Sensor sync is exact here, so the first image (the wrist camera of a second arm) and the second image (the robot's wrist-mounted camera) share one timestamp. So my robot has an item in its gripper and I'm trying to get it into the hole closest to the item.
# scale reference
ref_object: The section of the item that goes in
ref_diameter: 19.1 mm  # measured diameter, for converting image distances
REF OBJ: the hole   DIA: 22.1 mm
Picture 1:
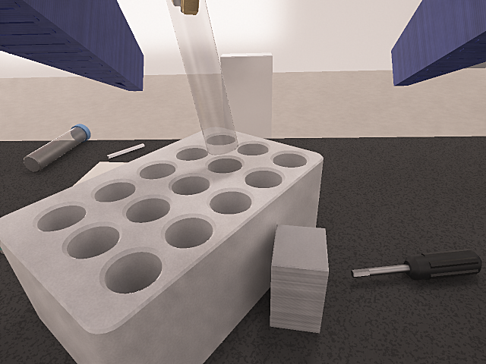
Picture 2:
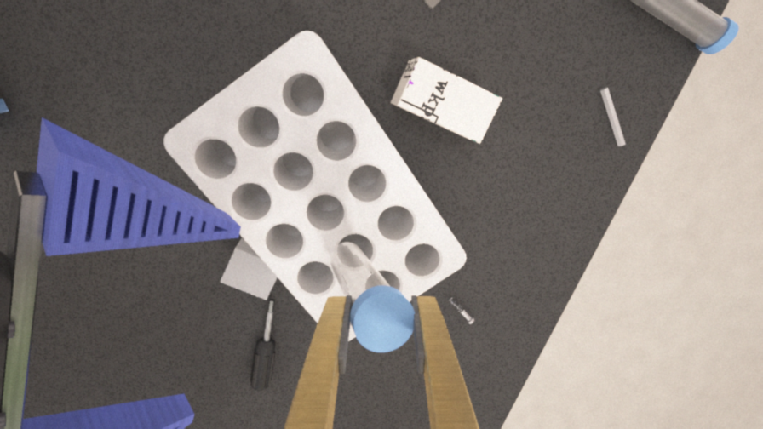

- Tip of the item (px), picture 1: (223, 149)
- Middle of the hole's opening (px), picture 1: (224, 163)
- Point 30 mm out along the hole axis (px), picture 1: (221, 118)
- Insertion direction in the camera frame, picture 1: [0.03, 0.86, 0.50]
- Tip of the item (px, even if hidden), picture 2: (346, 258)
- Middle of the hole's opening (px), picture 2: (355, 251)
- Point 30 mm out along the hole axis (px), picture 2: (357, 273)
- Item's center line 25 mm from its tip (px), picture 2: (353, 270)
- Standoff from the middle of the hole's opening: 12.5 mm
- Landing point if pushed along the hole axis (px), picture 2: (345, 249)
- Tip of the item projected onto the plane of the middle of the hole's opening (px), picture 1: (224, 167)
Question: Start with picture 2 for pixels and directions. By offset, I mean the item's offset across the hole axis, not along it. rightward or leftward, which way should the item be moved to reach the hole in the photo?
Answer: rightward
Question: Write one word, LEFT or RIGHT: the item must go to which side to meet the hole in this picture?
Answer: RIGHT
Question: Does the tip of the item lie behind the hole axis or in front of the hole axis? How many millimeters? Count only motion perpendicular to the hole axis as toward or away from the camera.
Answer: 1.8 mm in front
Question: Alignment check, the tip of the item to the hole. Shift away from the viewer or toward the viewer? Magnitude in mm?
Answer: 1.8 mm away
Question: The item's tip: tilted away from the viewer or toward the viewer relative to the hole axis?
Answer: Away
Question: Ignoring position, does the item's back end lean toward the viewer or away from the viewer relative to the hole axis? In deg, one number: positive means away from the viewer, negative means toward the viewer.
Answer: -8.1
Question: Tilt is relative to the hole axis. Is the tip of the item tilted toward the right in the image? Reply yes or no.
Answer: no
